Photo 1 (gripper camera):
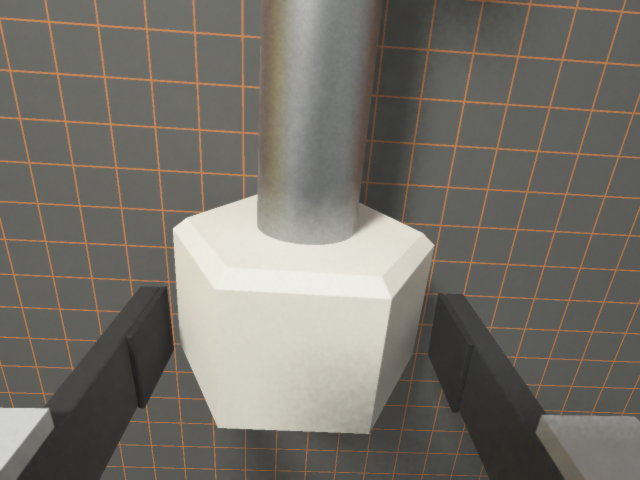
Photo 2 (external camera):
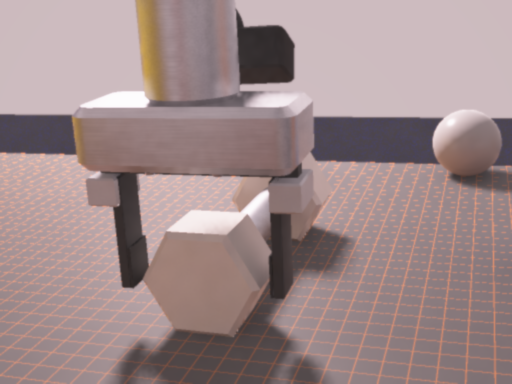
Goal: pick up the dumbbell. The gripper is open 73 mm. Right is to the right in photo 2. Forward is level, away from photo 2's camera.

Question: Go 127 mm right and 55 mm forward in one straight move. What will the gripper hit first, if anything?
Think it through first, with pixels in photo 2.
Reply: Path of the gripper's tip: (207, 285) to (429, 237)
Height above the table: 25 mm to 25 mm
After 4 mm, a finger hits the dumbbell at (143, 279).
Answer: The dumbbell
